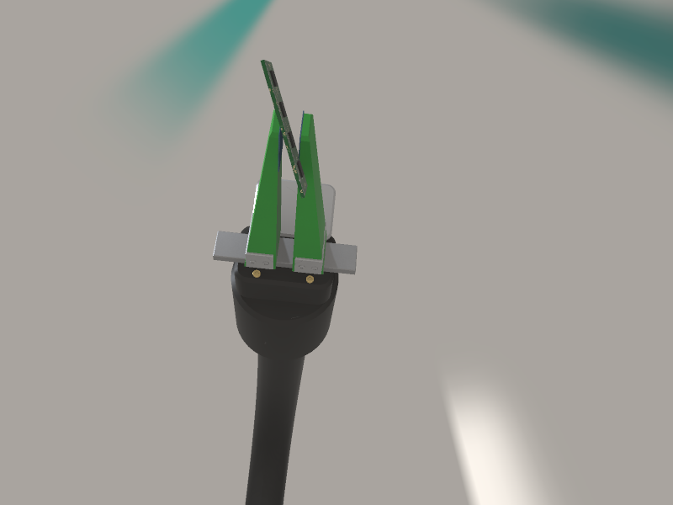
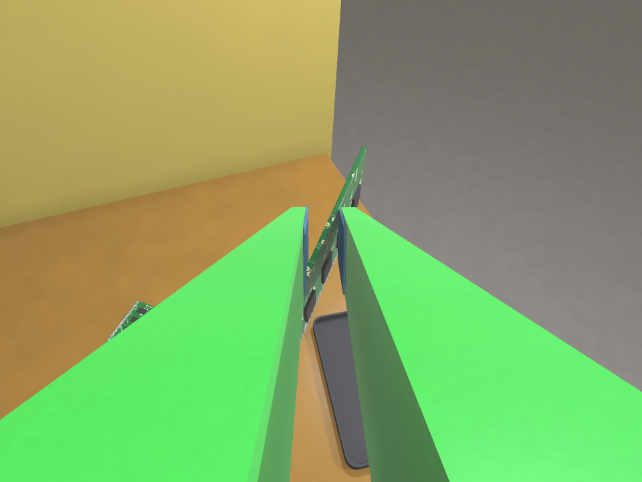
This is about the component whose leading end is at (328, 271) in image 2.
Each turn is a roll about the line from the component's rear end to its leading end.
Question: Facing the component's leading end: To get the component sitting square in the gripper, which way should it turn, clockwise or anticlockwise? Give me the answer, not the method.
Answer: Clockwise

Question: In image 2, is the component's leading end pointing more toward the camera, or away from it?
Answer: Away
